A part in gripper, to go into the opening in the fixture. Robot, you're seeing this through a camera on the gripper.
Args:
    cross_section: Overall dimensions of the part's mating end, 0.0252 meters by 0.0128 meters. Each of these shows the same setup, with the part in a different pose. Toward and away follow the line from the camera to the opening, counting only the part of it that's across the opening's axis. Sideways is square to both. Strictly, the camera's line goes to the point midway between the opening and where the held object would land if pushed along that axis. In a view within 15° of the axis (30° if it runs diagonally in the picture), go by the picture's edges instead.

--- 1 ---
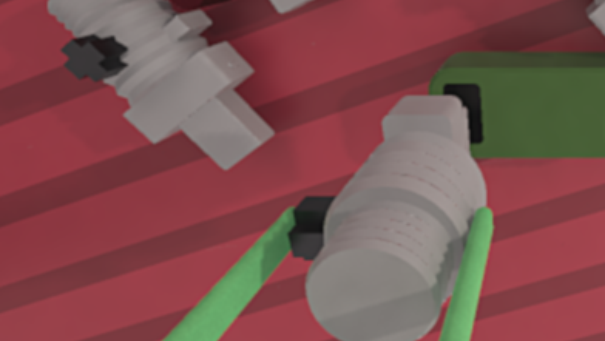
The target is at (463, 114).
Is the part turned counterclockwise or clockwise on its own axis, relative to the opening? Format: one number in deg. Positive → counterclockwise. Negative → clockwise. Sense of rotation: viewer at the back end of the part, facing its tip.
0.0

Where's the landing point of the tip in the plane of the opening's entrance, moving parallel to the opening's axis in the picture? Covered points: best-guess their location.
(463, 114)

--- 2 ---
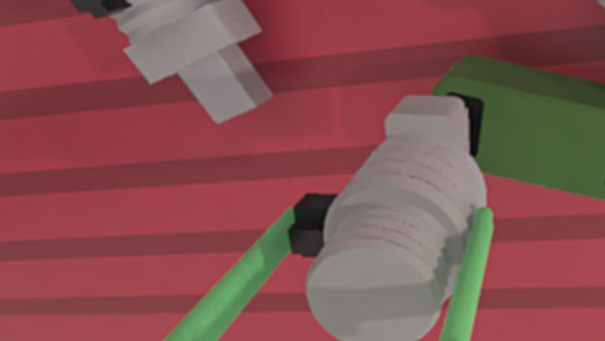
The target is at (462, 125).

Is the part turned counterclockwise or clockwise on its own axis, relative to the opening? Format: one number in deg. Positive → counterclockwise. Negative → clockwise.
+8.9

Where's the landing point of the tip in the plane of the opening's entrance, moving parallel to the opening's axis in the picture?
(462, 121)

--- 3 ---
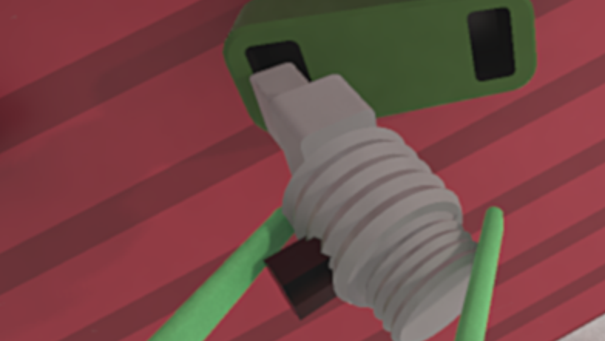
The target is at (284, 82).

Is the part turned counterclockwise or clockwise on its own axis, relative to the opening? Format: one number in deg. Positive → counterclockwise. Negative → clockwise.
-4.0

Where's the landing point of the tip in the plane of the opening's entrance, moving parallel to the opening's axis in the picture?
(280, 87)

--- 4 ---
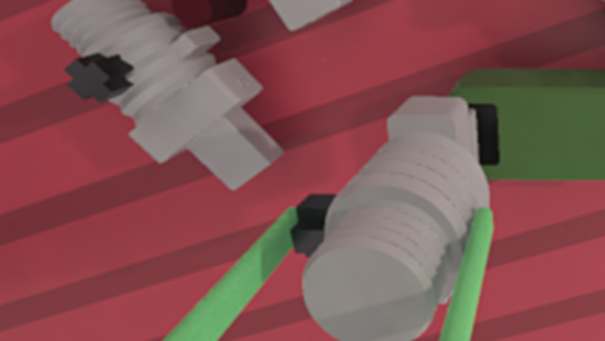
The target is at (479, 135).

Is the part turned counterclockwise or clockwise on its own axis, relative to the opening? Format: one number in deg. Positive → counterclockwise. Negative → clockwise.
0.0

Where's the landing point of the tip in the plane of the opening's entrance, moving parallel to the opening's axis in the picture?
(467, 125)

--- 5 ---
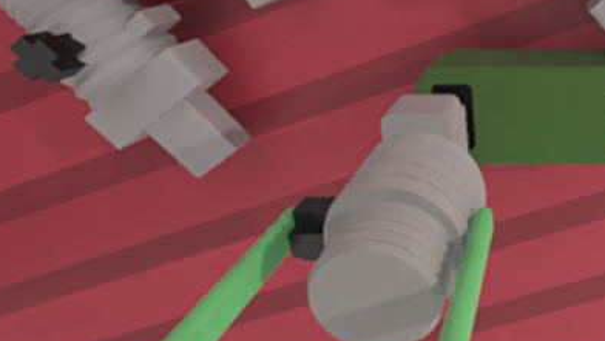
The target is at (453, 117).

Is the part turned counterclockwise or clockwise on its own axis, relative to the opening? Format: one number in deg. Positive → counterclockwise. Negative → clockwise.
0.0

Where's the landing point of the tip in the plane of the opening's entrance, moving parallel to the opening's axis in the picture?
(454, 125)

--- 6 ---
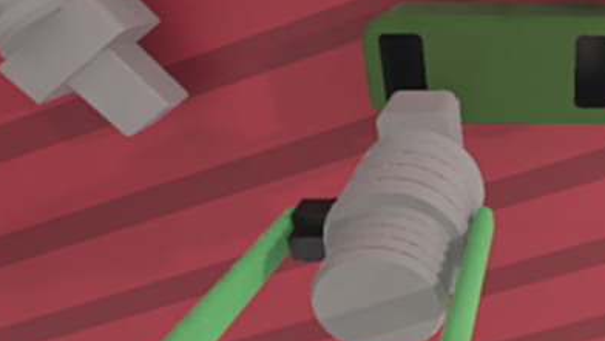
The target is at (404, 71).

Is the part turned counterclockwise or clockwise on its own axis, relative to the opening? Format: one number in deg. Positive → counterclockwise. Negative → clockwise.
+0.8

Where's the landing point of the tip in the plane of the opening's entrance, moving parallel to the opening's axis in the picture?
(445, 125)

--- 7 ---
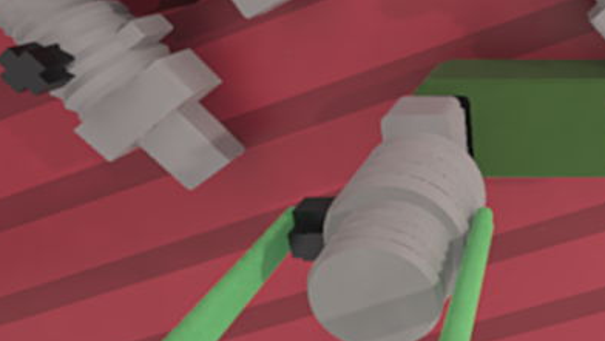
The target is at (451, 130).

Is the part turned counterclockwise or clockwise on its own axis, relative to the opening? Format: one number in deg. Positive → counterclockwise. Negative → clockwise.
0.0

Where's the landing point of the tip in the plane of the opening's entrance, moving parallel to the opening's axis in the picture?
(450, 135)

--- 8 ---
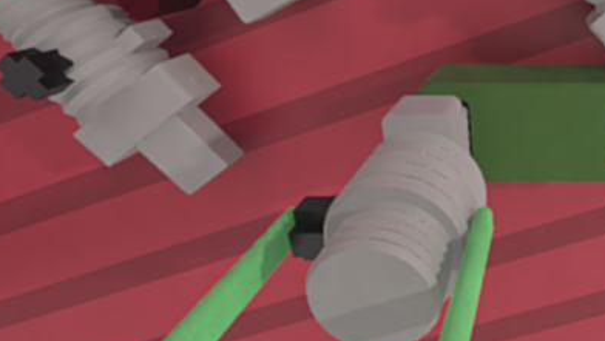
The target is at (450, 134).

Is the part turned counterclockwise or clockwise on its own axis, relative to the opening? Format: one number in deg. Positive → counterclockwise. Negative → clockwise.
0.0

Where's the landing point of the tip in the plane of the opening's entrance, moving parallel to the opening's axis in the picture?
(453, 134)
